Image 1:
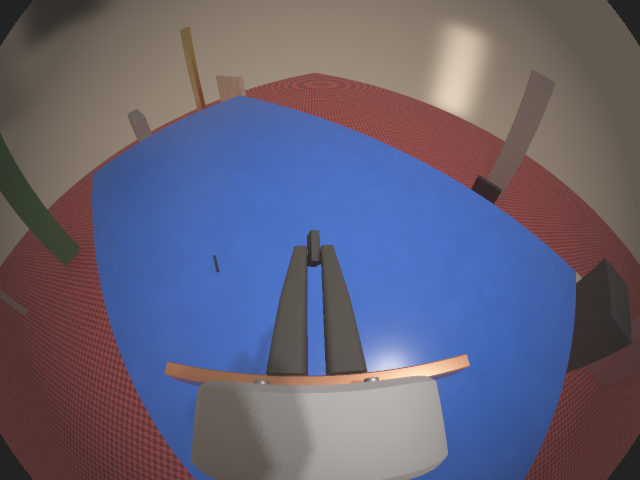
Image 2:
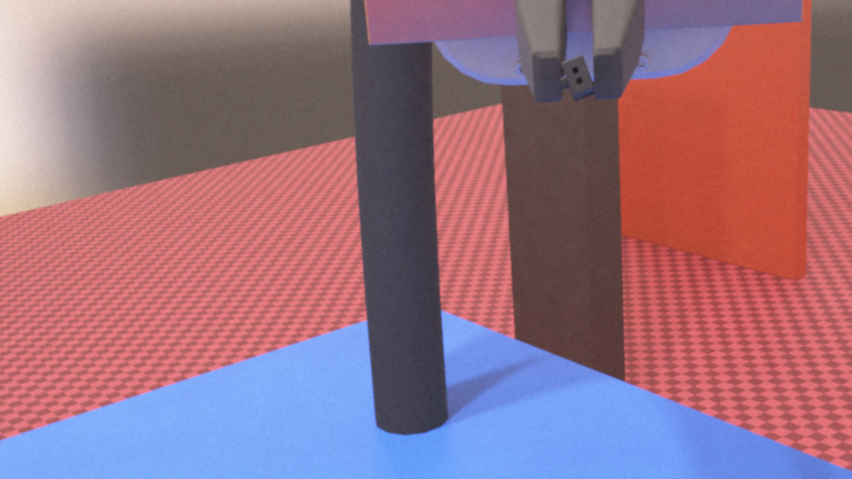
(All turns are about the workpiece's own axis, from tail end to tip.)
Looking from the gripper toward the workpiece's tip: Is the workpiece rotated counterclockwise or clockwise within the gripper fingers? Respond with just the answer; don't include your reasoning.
clockwise

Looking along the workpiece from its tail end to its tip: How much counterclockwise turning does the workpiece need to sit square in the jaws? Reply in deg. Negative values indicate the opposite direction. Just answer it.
18.7
